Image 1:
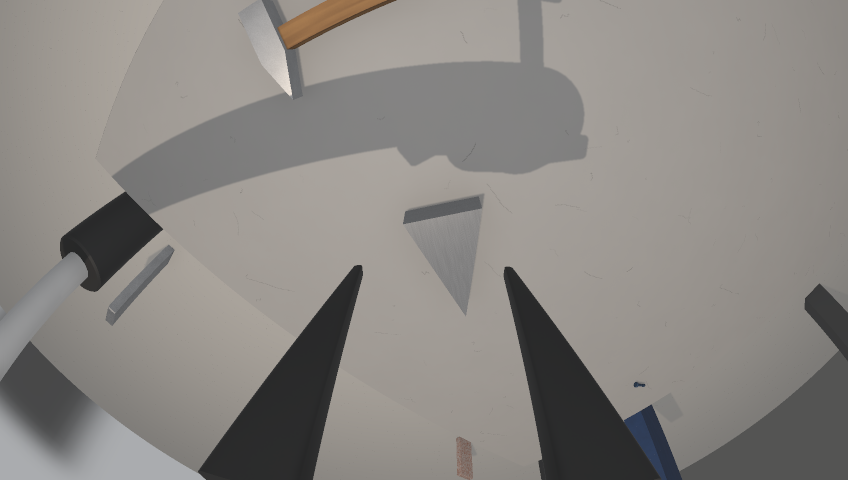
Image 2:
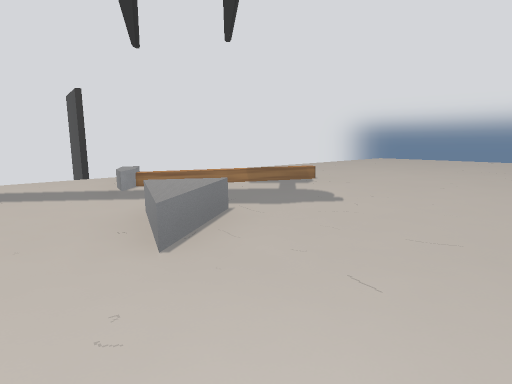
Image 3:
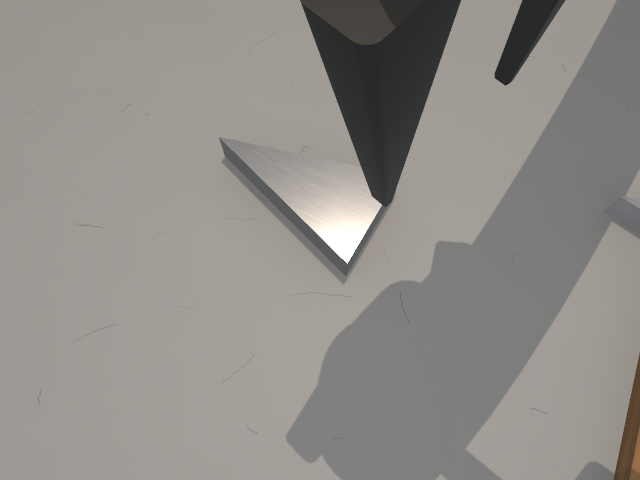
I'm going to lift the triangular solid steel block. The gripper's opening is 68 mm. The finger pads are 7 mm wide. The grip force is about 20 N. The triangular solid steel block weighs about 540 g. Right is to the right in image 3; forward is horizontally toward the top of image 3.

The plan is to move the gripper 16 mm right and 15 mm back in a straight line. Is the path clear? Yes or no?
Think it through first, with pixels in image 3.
Path of the gripper's tip: (444, 136) to (491, 172)
Height above the table: 120 mm to 120 mm
Nothing is in the way.
Answer: Yes
